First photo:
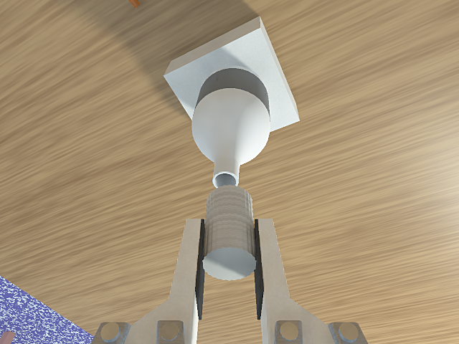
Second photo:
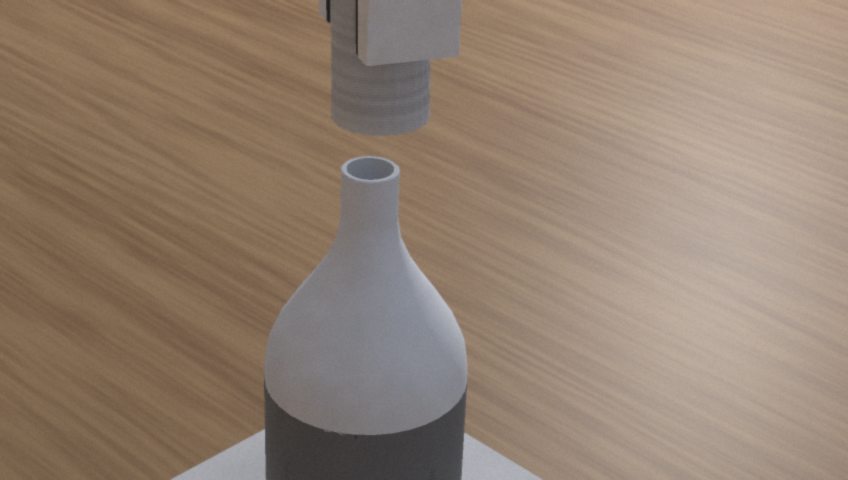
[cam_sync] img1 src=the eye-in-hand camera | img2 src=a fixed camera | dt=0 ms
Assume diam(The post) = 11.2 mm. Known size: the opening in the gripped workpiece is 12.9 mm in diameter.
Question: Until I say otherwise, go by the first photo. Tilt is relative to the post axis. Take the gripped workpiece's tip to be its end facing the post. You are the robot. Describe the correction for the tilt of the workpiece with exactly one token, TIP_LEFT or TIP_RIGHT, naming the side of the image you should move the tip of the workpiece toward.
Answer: TIP_RIGHT
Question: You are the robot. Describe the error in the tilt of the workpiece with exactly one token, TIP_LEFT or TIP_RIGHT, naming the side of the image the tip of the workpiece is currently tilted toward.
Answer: TIP_LEFT
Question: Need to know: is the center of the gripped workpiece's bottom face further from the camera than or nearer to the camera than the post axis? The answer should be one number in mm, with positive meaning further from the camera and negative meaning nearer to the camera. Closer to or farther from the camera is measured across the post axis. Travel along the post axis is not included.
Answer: 2.4
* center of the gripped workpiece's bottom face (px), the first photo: (229, 201)
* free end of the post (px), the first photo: (225, 181)
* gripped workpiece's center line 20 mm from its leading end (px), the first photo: (229, 240)
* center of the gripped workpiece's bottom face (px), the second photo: (380, 117)
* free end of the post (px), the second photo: (370, 168)
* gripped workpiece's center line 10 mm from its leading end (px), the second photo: (380, 67)
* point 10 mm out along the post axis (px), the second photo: (371, 121)
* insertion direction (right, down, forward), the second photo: [-0.03, 0.87, 0.49]
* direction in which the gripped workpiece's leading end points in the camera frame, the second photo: [-0.01, 0.90, 0.45]
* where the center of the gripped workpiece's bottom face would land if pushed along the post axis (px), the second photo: (379, 161)
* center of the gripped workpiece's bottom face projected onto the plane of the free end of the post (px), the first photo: (230, 186)
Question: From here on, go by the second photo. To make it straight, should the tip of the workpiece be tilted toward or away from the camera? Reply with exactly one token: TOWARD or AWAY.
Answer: AWAY
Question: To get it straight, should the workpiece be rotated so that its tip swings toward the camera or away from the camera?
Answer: Away from the camera
